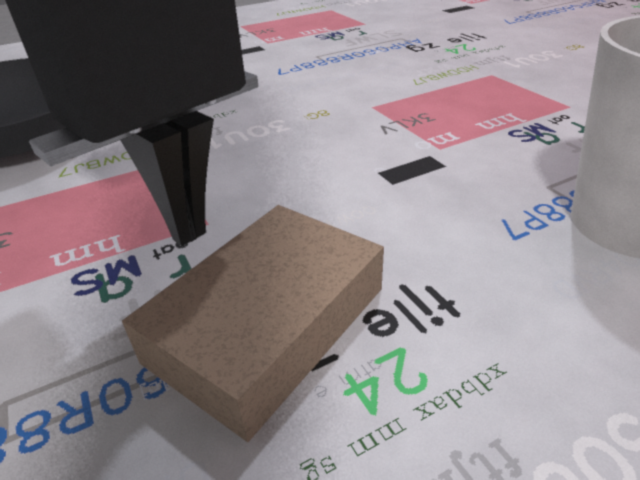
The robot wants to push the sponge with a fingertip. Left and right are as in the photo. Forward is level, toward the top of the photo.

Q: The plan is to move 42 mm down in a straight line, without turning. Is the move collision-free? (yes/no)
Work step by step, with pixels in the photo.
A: Path of the gripper's tip: (190, 237) to (205, 298)
Height above the table: 23 mm to -19 mm
After 23 mm, a finger hits the table at (205, 274).
Answer: no
